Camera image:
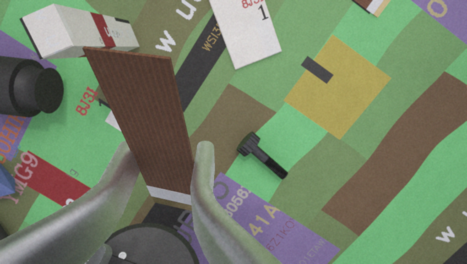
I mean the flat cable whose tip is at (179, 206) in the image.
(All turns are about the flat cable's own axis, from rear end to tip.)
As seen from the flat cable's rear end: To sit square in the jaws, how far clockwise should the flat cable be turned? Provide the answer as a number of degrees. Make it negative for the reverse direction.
-14.7
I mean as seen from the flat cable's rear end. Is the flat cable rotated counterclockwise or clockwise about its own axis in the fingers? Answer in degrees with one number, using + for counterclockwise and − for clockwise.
-14.7
